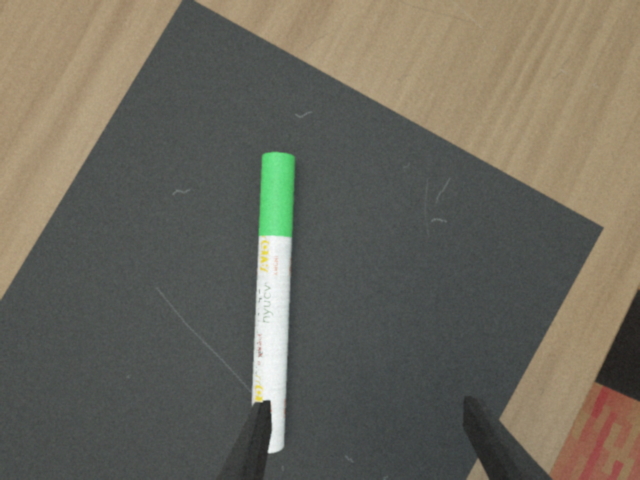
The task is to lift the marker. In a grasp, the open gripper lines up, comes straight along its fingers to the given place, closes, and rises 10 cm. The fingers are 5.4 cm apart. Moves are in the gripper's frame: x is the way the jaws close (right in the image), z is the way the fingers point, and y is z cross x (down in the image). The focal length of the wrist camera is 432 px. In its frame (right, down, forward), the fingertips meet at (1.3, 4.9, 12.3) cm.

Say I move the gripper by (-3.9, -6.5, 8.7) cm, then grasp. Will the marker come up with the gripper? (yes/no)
no

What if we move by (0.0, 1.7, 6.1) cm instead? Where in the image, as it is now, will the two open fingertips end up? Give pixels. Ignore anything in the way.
(291, 365) and (416, 362)

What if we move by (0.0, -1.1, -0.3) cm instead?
(268, 383) and (468, 380)

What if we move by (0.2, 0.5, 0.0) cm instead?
(278, 429) and (467, 426)

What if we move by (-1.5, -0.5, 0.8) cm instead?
(225, 382) and (404, 379)
